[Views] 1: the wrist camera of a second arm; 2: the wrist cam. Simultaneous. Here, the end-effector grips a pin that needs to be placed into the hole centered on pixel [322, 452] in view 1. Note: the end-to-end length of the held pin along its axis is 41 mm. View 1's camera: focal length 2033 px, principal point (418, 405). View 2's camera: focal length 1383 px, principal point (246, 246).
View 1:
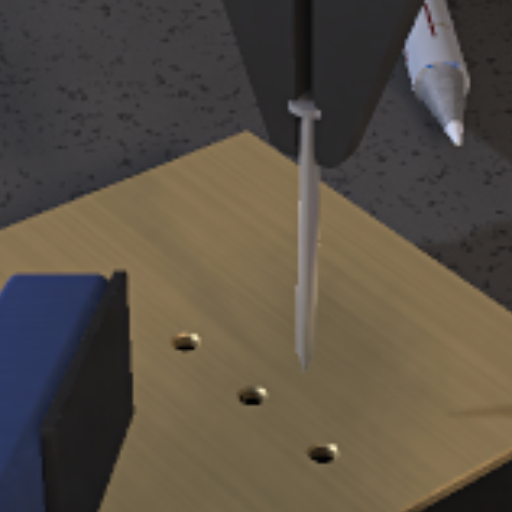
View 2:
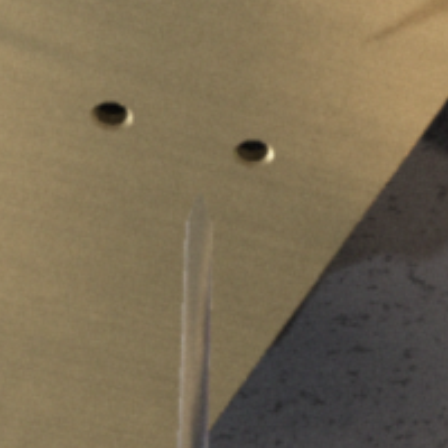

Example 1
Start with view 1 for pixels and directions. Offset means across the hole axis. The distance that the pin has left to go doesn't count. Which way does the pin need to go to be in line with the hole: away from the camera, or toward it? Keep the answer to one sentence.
It needs to go toward the camera.
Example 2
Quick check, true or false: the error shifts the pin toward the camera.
False
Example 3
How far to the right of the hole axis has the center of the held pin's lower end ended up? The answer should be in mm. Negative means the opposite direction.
-3
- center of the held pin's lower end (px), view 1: (305, 371)
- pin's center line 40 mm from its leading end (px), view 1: (311, 109)
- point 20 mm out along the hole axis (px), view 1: (326, 332)
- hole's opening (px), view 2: (253, 153)
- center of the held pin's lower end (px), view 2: (200, 193)
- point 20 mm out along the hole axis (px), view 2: (253, 312)
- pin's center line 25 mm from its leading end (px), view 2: (194, 417)
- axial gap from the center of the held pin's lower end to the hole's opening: 9 mm
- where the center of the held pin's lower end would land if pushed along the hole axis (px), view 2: (202, 126)
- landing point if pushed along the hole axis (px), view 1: (304, 423)
